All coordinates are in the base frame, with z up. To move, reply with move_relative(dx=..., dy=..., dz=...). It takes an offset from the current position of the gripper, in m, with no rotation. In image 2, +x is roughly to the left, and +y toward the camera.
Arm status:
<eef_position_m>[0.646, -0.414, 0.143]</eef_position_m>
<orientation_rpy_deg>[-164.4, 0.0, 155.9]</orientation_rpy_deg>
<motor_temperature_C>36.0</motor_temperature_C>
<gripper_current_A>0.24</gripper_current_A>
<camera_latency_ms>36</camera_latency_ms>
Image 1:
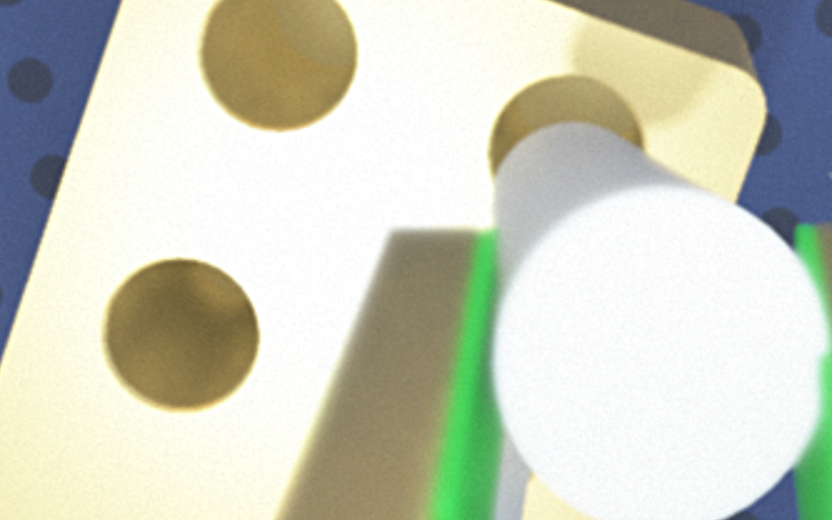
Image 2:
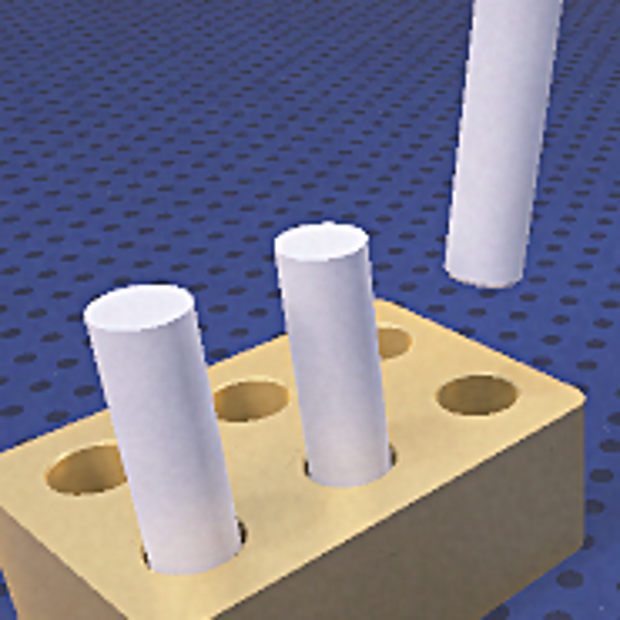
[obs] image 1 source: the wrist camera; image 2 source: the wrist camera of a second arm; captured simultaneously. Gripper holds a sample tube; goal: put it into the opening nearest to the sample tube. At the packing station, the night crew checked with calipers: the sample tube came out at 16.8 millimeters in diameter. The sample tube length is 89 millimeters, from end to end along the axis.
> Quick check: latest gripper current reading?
0.24 A

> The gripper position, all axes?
[0.646, -0.414, 0.143]
